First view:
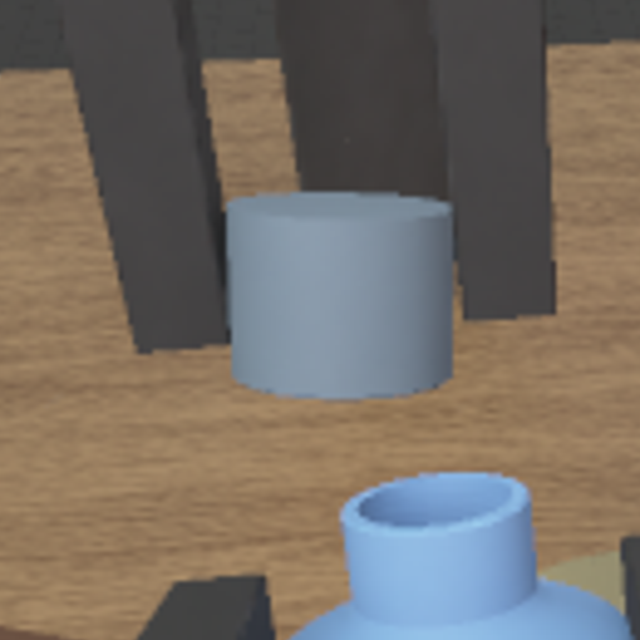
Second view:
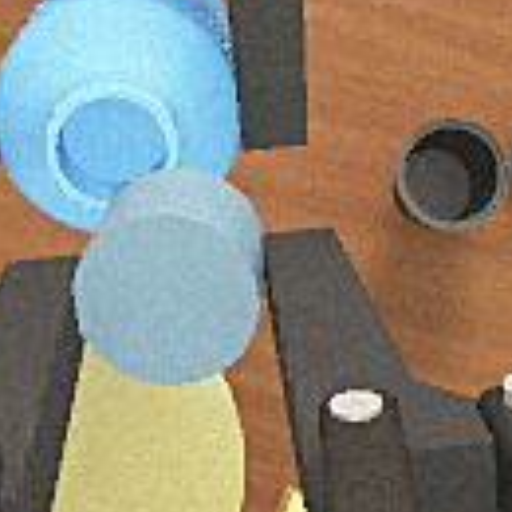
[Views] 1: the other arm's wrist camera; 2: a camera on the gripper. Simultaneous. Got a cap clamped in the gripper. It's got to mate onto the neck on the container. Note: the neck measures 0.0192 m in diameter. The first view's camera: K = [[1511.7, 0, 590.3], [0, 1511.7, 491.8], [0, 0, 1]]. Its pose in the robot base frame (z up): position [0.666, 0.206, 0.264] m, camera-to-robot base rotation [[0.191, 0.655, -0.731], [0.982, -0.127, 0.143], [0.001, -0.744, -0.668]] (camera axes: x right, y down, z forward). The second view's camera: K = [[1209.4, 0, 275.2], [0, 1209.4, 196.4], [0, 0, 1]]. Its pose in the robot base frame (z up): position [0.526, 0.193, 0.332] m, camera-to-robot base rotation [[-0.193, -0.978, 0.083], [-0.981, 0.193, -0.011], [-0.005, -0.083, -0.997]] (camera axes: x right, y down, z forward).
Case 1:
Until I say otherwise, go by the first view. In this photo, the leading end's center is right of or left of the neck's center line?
Left
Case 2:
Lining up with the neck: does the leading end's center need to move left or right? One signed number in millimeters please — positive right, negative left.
7.7
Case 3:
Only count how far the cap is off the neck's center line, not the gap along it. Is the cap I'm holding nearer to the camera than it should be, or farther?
It's farther than it should be.
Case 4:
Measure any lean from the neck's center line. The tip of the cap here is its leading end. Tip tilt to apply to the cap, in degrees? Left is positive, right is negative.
-7°
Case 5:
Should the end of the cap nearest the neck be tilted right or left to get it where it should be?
right
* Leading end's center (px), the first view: [343, 374]
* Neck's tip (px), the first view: [435, 500]
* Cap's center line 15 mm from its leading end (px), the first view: [342, 232]
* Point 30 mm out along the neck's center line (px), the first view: [400, 201]
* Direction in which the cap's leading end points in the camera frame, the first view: [-0.04, 0.95, 0.30]
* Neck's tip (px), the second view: [111, 150]
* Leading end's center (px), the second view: [181, 247]
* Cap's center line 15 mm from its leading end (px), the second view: [168, 292]
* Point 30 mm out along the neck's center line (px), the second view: [98, 224]
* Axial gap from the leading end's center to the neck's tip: 11.2 mm
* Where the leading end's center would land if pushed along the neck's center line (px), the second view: [181, 219]
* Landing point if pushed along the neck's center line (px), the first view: [357, 475]
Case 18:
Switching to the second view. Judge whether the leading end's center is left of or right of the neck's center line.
Right
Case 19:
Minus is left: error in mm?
10.7 mm
